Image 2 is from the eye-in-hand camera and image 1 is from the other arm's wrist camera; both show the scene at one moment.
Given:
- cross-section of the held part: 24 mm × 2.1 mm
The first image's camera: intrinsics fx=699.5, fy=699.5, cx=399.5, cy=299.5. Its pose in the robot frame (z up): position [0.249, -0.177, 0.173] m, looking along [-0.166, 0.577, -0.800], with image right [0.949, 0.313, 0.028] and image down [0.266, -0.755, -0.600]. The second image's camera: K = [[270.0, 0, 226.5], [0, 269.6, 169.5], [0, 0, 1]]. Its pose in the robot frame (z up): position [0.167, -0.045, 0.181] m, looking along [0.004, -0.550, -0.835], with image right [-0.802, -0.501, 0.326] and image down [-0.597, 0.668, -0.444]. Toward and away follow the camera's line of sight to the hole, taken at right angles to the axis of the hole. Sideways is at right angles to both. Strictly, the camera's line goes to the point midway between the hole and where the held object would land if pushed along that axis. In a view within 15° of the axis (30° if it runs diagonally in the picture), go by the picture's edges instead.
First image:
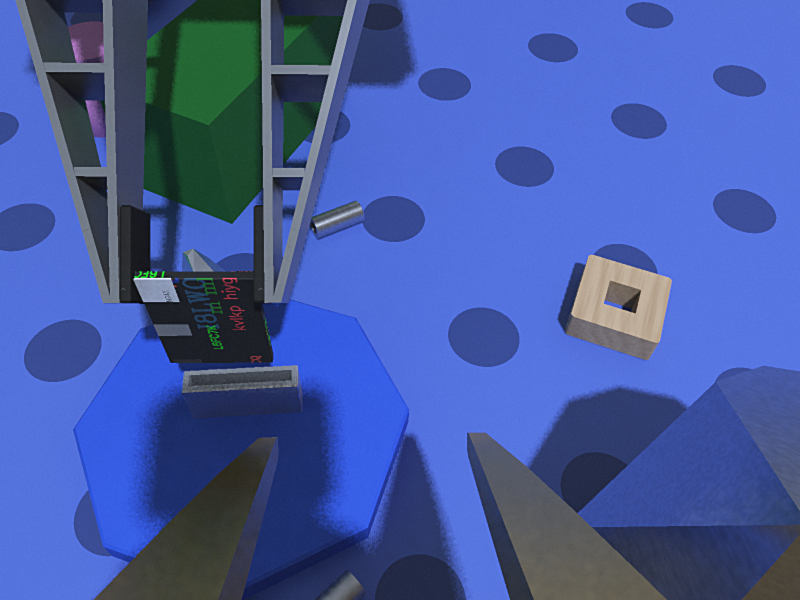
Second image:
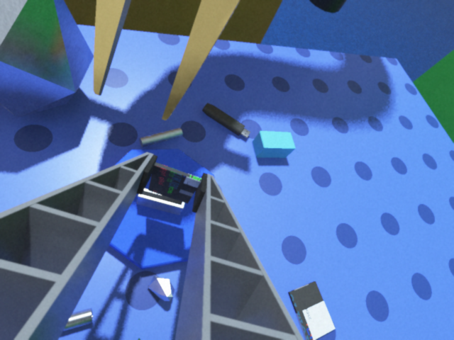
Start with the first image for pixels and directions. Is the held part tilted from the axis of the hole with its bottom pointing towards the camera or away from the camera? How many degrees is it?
0°

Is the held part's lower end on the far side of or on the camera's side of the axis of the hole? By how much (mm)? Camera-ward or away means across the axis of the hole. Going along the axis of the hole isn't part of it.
1.6 mm to the far side

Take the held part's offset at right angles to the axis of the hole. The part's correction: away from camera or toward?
Toward the camera.

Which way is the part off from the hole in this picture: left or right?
left

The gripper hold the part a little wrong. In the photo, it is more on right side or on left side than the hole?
Left side

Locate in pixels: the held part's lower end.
[222, 359]

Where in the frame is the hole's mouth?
[240, 377]

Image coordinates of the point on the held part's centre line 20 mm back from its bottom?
[206, 309]

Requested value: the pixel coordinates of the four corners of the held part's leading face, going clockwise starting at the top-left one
[172, 356], [273, 355], [273, 362], [170, 363]

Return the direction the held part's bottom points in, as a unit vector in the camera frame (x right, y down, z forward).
[-0.03, 0.60, 0.80]

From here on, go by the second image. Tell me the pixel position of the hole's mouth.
[162, 197]

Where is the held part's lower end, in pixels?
[168, 195]

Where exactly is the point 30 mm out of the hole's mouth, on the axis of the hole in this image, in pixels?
[169, 177]

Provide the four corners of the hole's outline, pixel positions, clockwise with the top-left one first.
[142, 190], [182, 201], [181, 205], [141, 194]

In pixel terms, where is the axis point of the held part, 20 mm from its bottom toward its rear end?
[174, 181]

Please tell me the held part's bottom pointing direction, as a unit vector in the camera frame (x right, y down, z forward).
[-0.33, 0.44, 0.83]

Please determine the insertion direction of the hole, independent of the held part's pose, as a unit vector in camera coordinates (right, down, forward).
[-0.33, 0.44, 0.83]

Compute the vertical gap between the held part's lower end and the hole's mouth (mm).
7.6

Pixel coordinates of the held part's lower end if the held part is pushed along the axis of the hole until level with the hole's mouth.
[166, 200]

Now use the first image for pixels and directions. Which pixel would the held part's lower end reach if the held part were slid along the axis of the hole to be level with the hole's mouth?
[228, 375]
